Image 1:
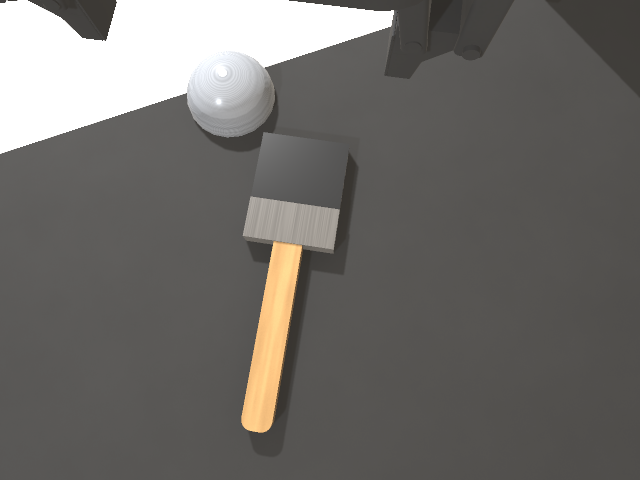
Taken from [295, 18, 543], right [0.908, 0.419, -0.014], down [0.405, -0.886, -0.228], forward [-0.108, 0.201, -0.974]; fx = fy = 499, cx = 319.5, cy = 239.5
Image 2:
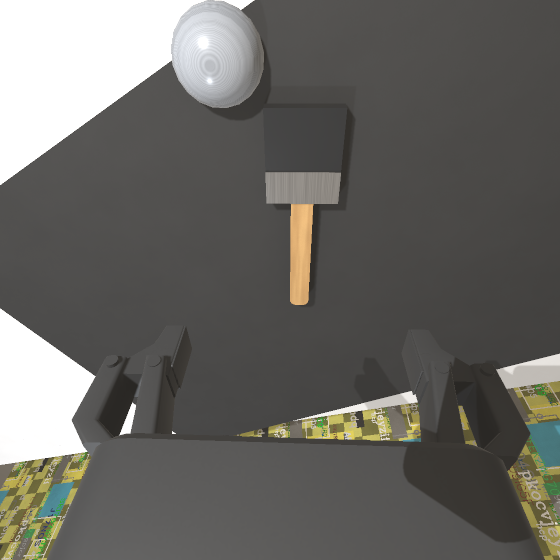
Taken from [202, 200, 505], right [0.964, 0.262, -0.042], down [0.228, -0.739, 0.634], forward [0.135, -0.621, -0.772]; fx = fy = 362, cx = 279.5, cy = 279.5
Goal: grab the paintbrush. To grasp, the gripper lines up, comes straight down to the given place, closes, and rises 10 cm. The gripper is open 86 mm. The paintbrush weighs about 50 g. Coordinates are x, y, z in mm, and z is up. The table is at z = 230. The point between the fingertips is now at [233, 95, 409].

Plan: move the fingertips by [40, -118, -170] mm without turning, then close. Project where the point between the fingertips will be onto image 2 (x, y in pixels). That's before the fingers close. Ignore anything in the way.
[301, 292]

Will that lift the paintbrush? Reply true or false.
true
